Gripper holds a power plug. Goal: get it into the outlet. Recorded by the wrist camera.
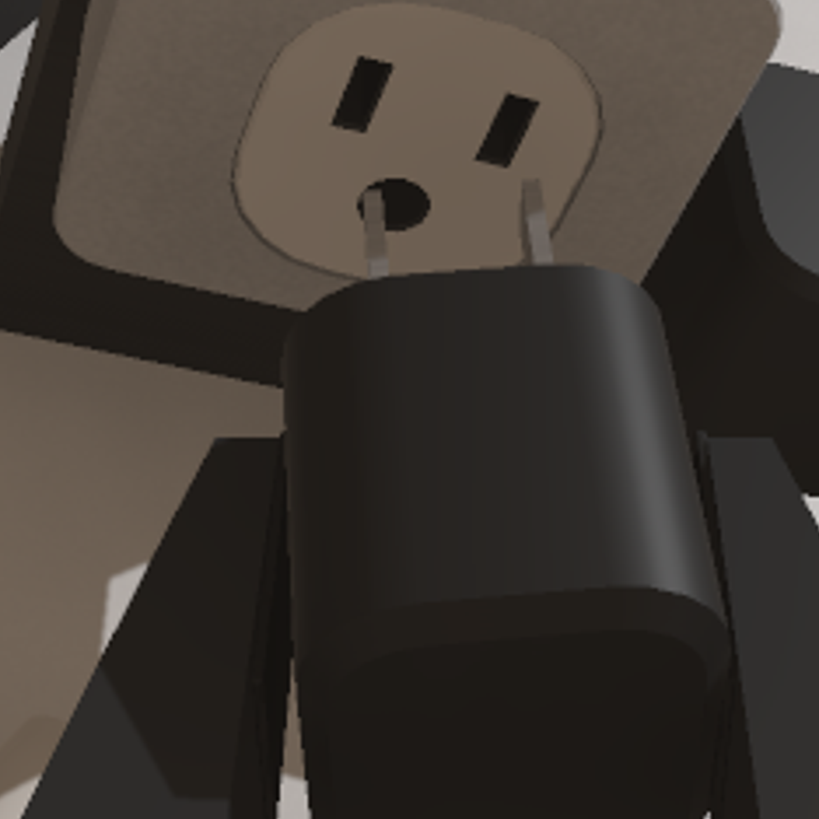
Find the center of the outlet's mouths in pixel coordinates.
[415, 157]
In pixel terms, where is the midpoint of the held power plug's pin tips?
[452, 253]
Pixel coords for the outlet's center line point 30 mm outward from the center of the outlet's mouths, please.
[421, 428]
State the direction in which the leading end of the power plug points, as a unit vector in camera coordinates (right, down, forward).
[-0.10, -0.69, 0.72]
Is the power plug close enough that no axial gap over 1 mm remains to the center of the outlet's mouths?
No
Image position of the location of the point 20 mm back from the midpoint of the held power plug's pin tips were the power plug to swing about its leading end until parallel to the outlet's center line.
[458, 439]
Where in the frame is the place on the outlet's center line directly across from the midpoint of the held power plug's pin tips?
[416, 222]
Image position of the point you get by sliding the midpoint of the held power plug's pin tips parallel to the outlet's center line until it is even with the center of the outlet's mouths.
[449, 187]
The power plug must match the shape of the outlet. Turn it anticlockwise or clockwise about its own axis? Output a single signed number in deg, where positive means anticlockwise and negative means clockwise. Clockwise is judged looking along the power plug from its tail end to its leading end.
-20
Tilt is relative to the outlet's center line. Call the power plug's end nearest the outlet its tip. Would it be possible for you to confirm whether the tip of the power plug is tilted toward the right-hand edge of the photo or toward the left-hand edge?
It is tilted toward the left-hand edge.
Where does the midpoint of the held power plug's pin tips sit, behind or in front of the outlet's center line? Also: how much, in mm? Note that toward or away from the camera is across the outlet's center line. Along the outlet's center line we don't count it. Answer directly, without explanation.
3.6 mm behind
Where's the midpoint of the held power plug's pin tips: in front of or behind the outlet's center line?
Behind
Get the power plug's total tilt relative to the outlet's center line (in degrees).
4
